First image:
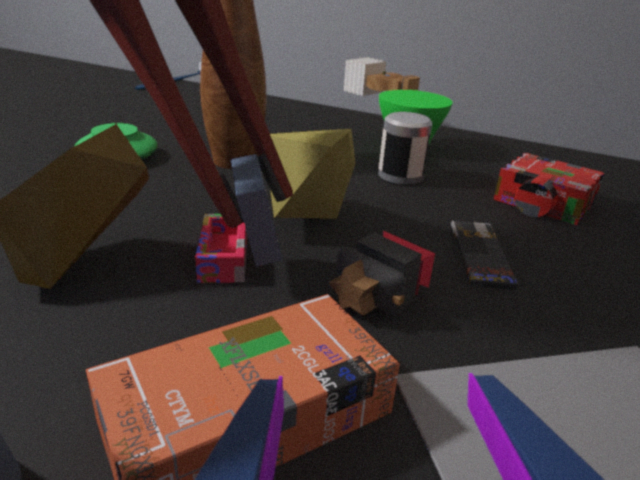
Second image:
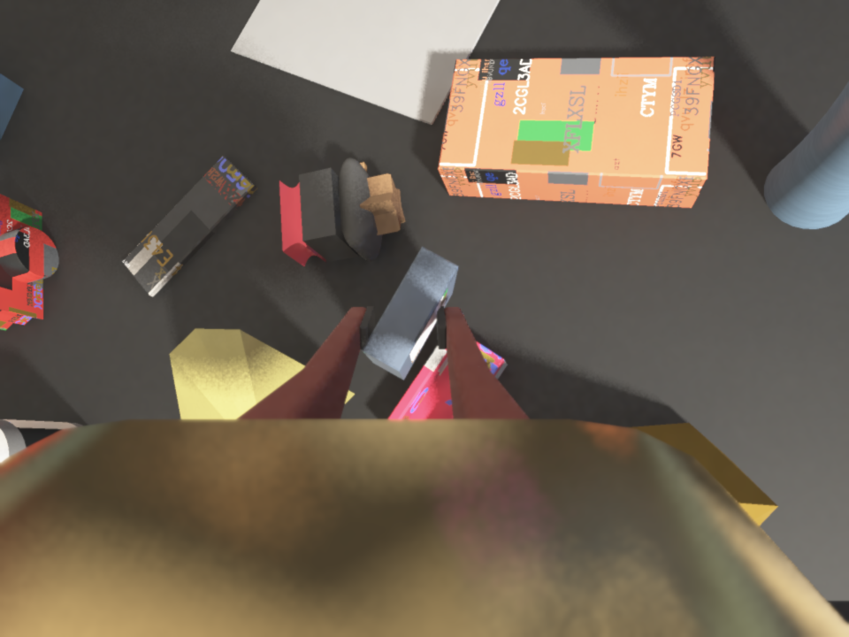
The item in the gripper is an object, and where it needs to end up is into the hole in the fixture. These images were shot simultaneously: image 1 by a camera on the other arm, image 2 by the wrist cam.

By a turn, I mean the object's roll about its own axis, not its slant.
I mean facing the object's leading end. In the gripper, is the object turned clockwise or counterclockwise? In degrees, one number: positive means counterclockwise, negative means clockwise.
29.1
